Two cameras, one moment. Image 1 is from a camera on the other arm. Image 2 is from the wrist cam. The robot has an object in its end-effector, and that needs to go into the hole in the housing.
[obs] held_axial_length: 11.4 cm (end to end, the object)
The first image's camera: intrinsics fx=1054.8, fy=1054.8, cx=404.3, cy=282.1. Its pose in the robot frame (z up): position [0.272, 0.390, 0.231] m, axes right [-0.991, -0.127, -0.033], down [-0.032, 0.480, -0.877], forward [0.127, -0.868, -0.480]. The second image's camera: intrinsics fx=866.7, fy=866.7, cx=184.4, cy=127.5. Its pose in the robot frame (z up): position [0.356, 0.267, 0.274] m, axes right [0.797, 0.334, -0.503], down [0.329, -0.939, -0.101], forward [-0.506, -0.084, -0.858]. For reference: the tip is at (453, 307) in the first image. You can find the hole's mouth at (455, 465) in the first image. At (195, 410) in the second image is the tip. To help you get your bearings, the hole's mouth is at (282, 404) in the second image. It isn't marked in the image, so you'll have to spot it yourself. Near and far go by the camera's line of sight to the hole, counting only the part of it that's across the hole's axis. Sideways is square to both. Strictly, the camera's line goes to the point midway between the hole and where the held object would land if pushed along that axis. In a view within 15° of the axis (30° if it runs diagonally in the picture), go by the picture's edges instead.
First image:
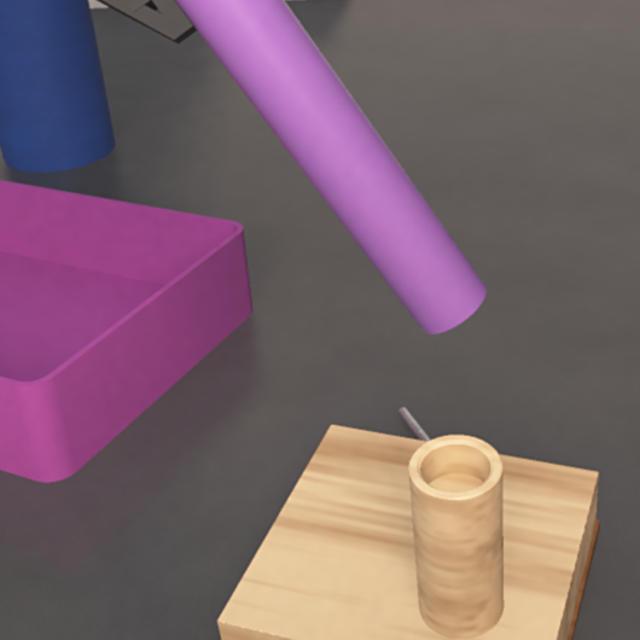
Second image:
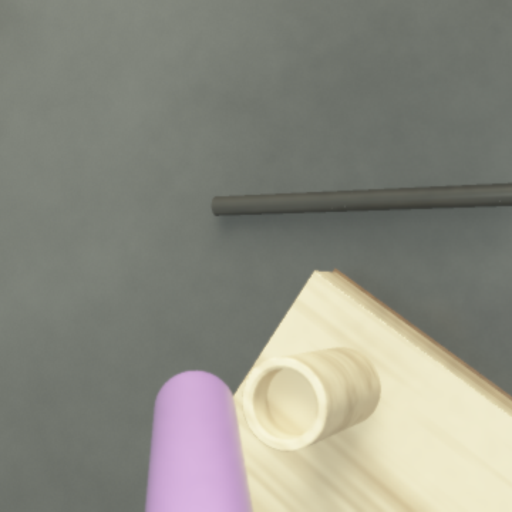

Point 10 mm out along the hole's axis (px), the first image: (454, 432)
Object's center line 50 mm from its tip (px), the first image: (312, 114)
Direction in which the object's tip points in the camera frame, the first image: [0.55, 0.74, 0.38]
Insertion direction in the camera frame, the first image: [0.06, 0.84, 0.54]
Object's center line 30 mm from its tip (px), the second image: (197, 480)
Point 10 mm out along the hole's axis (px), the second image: (266, 409)
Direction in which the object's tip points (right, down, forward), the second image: [0.00, -0.05, 1.00]
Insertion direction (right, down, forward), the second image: [0.47, 0.17, 0.87]
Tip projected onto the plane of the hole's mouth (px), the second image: (283, 388)
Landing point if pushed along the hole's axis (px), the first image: (460, 475)

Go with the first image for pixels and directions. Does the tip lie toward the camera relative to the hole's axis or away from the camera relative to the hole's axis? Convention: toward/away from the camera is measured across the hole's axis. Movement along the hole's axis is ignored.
Toward

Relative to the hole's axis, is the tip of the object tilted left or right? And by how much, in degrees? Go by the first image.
Right, 30.3°

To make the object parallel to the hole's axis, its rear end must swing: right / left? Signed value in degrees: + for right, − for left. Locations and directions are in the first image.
+30.3

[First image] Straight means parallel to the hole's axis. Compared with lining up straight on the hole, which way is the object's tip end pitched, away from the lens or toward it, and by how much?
Toward the lens, 5.1°

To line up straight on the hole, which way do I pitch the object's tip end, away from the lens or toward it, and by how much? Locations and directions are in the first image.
Away from the lens, 5.1°

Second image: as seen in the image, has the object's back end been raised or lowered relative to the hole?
it's been lowered.

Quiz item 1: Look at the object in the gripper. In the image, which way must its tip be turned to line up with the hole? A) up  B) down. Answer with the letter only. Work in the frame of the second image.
B

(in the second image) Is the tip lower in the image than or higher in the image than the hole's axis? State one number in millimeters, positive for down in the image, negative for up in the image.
-4

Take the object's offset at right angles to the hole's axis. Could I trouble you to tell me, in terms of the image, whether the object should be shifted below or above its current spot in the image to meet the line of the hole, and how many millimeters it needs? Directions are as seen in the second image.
Below, 4 mm
